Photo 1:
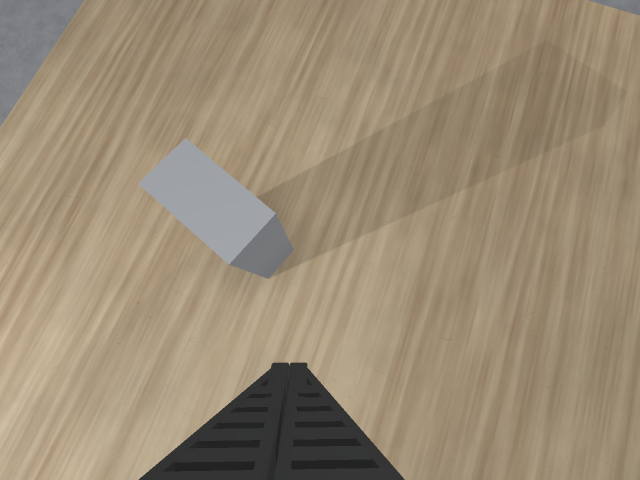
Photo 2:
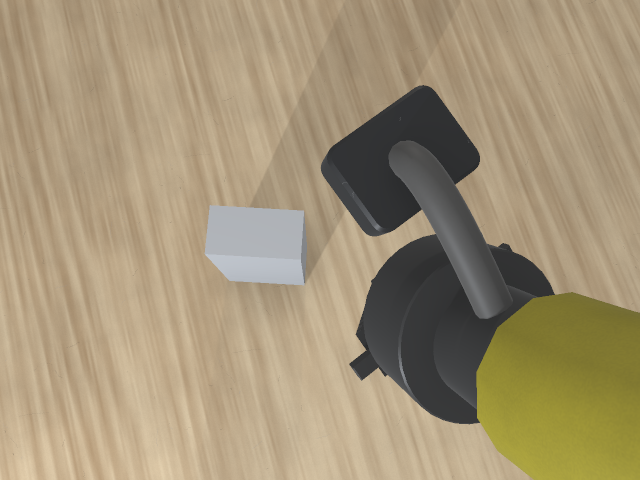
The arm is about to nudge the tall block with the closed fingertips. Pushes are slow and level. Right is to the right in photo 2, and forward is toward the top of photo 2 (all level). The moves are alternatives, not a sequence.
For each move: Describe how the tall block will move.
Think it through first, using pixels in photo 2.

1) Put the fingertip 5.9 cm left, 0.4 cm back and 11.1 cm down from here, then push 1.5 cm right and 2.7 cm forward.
Center of mass: (262, 249)
Path: (288, 307) to (308, 272)
Looking along the push, its line passes 3.2 cm right of the center of mass.
Pushing on the right turns it counterclockwise.
Answer: It slides, and turns counterclockwise by about 20° (seen from above).

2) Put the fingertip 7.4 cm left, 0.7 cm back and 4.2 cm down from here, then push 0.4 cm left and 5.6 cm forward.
Center of mass: (262, 249)
Path: (261, 299) to (257, 216)
The push is 7.8 cm up, and the edge of the base is 1.6 cm past the center of mass.
Tipping takes table friction over about 0.2, and most tables have more.
Answer: It starts to tip over.
